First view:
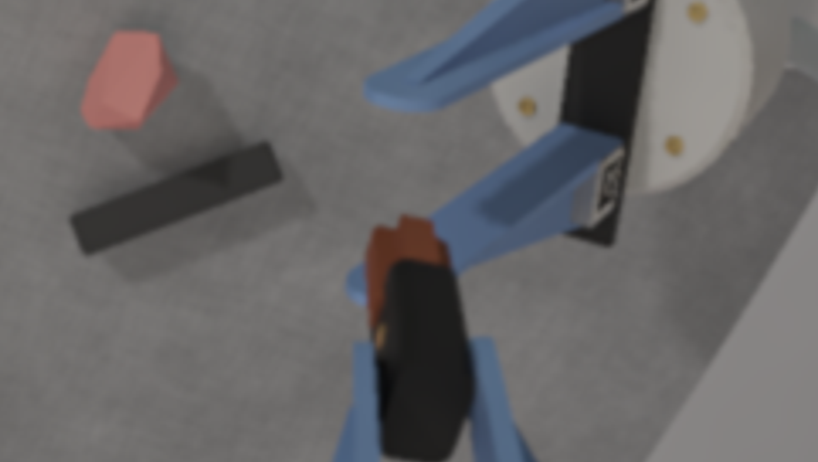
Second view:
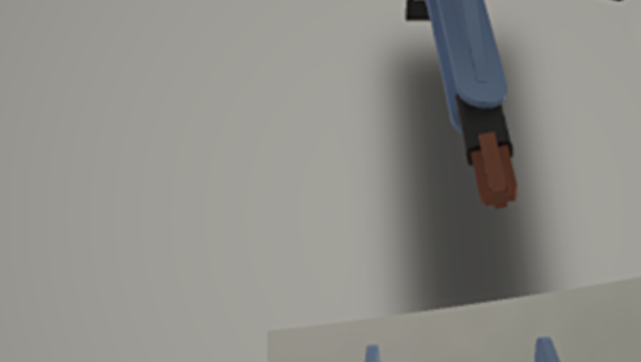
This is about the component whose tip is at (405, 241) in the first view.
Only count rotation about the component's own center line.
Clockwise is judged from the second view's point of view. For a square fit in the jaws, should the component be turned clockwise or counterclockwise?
Clockwise
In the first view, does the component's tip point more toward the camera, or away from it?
Away
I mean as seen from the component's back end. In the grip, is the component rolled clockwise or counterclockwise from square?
Clockwise
